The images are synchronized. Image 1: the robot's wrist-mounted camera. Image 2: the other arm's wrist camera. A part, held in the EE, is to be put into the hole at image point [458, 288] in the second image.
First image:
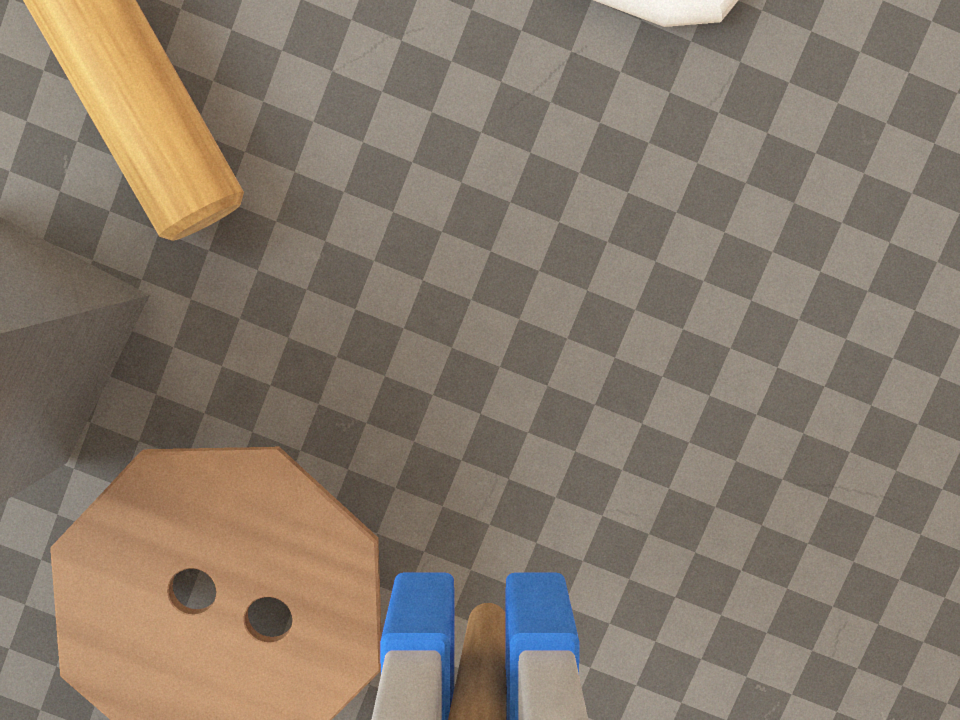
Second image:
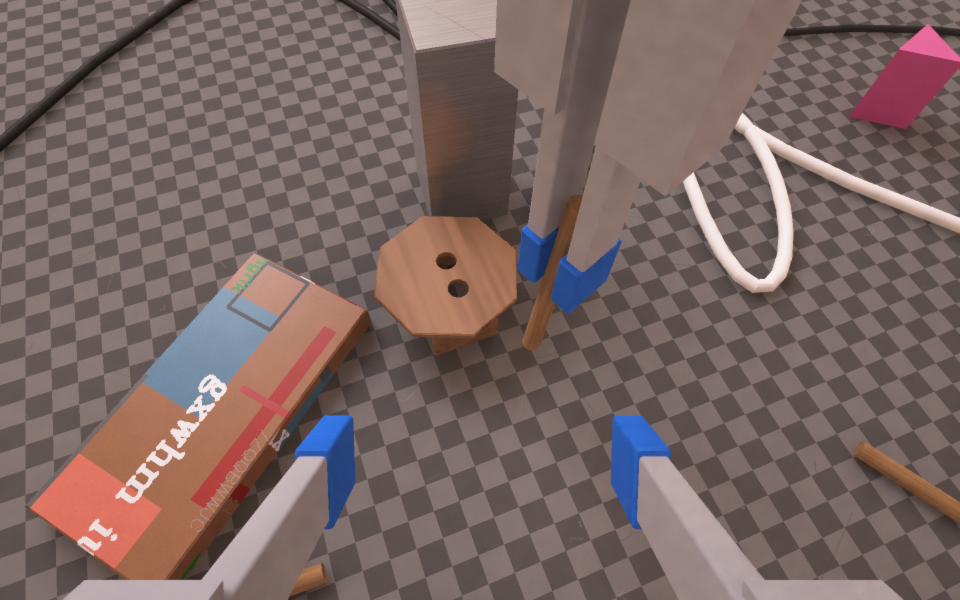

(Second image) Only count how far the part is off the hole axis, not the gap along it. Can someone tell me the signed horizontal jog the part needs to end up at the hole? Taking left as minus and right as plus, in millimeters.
-24 mm
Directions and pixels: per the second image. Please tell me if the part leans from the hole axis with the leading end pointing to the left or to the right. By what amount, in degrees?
6° left
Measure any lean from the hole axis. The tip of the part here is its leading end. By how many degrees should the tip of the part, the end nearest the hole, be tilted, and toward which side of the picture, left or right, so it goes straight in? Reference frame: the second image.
6° to the right
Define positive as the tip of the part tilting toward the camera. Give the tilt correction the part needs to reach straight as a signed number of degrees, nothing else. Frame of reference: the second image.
-9
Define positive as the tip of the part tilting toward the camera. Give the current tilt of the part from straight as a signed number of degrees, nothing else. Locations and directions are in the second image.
9
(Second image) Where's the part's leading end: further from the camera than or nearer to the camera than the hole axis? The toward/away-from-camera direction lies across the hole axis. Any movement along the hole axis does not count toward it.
Nearer
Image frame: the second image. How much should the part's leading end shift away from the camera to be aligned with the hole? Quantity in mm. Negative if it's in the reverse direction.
20
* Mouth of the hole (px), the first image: (268, 620)
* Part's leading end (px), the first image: (488, 622)
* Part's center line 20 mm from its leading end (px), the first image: (484, 656)
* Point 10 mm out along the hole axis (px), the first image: (253, 648)
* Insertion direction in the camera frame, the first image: [0.00, -0.14, 0.99]
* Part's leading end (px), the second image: (531, 342)
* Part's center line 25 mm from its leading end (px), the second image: (549, 291)
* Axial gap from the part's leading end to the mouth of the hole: 5 mm
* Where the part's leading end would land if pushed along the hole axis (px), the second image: (530, 349)
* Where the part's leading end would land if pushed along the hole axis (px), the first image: (487, 609)
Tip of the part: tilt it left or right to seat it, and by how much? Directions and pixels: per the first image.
Left by 4°
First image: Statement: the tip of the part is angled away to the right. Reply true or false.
true
